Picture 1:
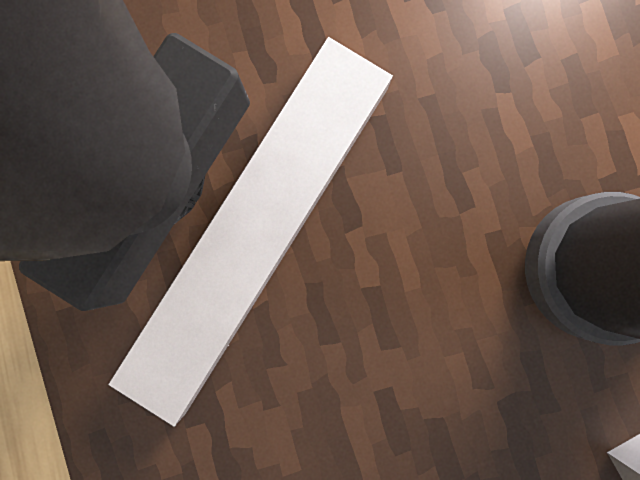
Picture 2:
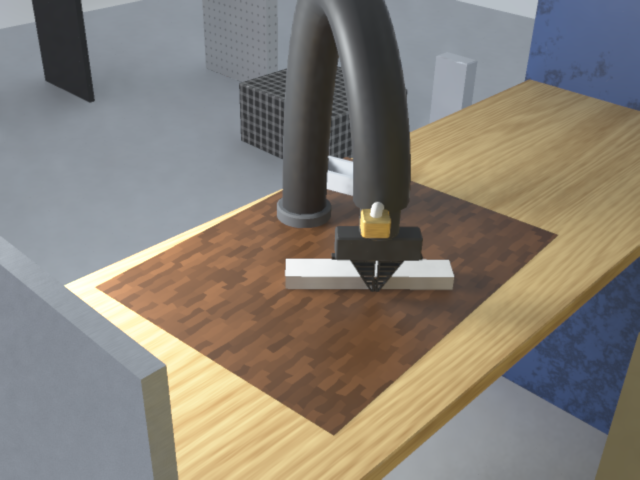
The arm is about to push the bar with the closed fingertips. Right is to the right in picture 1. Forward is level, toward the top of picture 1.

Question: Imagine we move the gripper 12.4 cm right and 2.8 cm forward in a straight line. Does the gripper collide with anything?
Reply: Yes.
